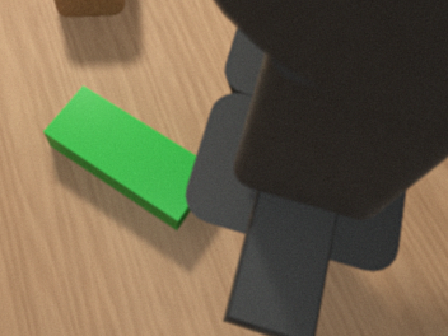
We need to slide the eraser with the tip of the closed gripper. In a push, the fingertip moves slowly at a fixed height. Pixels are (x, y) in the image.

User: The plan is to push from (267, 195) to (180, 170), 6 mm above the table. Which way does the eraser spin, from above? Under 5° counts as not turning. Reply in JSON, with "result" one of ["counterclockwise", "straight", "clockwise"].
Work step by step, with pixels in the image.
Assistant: In the image, it goes mostly left.
The center of mass is at (128, 156).
The push's line passes through the center of mass.
Pushing left, through the center of mass, slides it with almost no turn.
Answer: {"result": "straight"}
